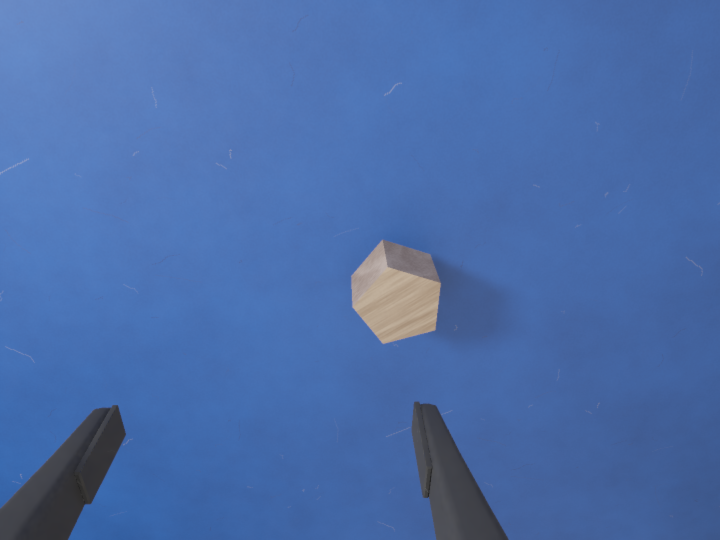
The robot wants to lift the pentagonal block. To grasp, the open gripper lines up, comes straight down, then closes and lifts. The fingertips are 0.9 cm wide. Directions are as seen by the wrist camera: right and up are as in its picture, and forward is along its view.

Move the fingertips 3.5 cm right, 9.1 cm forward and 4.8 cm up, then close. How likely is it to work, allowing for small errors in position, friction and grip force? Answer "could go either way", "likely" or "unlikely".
unlikely

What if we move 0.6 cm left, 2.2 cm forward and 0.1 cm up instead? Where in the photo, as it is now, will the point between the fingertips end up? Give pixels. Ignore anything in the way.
(261, 389)

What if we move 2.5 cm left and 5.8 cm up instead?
(164, 173)

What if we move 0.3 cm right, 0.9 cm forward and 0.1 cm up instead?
(286, 404)

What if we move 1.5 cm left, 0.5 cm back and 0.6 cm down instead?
(200, 450)

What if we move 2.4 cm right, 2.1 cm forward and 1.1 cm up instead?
(370, 354)
